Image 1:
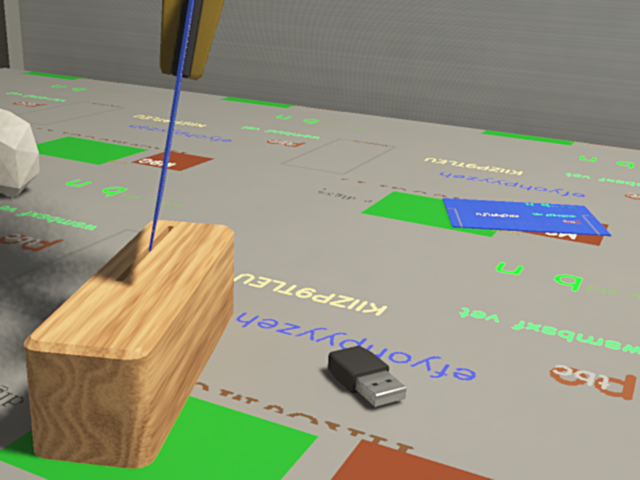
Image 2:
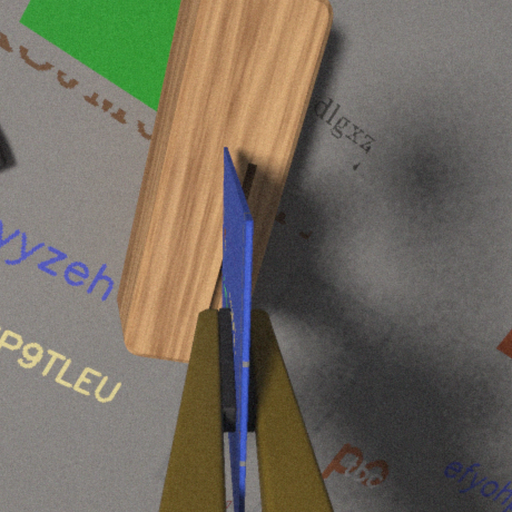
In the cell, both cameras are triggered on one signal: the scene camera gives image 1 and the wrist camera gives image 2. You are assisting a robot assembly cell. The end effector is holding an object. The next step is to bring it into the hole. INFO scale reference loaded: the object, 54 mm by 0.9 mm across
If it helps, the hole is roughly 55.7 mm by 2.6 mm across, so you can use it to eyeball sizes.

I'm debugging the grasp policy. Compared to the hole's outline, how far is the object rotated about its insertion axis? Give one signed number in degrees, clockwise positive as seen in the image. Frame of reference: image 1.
-14.1°

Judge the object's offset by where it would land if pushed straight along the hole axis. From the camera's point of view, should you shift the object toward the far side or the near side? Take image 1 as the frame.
The far side

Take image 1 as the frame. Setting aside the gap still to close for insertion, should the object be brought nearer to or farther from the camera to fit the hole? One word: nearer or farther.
farther

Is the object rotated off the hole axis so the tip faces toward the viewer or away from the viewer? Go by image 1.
away

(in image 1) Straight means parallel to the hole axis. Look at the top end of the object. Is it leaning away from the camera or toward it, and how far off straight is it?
Toward the camera, 3.6 degrees

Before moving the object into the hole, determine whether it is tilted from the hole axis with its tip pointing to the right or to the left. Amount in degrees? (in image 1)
10.1° left

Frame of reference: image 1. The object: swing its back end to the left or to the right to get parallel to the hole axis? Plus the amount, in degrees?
10.1° left
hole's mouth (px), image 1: [147, 251]
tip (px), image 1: [156, 219]
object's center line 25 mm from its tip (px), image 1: [168, 149]
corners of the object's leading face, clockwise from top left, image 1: [160, 194], [163, 194], [151, 250], [148, 249]
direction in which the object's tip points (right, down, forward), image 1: [-0.22, 0.91, 0.35]
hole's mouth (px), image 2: [226, 258]
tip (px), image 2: [224, 251]
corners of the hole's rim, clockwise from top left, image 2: [248, 162], [257, 164], [207, 345], [199, 344]
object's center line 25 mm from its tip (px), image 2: [227, 279]
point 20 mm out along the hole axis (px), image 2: [243, 282]
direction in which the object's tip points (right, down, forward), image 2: [0.00, -0.36, 0.93]
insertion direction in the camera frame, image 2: [-0.18, -0.40, 0.90]
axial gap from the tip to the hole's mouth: 14 mm
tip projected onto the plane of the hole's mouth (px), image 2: [213, 236]
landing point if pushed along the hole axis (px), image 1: [157, 258]
